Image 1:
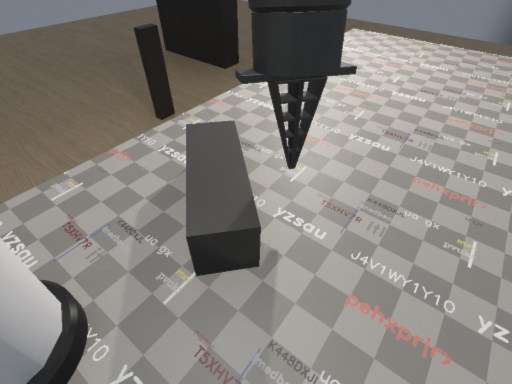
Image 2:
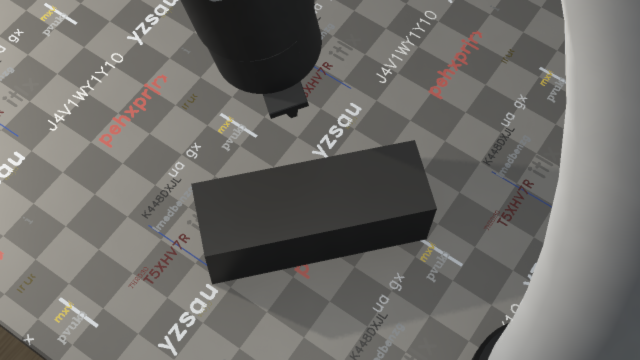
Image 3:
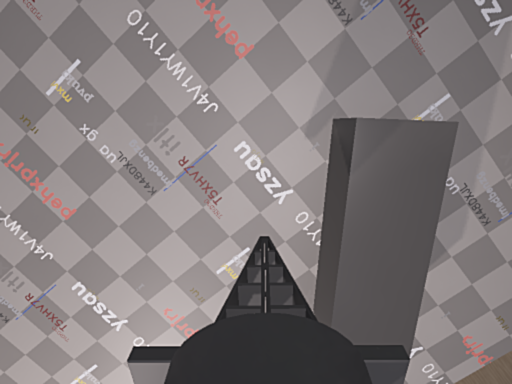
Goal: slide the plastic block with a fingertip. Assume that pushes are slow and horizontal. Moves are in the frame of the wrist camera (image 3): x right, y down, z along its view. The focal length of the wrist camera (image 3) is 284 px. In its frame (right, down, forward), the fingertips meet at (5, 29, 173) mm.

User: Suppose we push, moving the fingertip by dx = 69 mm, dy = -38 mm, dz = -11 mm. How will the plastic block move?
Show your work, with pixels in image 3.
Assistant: The push goes from (264, 239) to (386, 175).
In image 3, it goes mostly right.
The center of mass is at (369, 237). Projected to the push's height, it's at (378, 247).
The push's line passes above the center of mass.
Pushing right, above the center of mass, turns it clockwise.
Answer: It slides, and turns clockwise by about 20° (seen from above).

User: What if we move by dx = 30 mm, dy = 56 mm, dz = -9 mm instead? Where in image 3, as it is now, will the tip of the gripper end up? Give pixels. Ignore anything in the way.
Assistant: (316, 340)

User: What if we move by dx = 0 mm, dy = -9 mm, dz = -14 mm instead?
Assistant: (265, 228)

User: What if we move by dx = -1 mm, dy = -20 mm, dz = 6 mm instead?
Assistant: (261, 205)

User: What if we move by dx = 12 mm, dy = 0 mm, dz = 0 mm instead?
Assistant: (284, 239)

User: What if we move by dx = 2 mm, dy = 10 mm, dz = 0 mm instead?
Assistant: (267, 255)

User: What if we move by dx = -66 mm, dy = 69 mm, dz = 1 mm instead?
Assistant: (156, 352)

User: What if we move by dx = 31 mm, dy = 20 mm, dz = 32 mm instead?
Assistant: (305, 259)

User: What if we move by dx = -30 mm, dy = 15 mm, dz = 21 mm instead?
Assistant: (220, 255)
